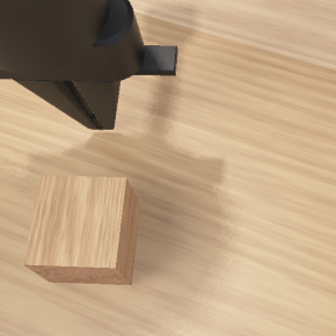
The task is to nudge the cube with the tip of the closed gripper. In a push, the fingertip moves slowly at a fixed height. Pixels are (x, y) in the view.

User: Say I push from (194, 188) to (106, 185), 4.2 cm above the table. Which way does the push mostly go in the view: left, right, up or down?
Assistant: left

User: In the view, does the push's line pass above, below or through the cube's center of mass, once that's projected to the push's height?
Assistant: Above it

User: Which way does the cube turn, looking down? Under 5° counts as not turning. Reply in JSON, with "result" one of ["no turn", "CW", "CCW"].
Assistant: {"result": "CCW"}
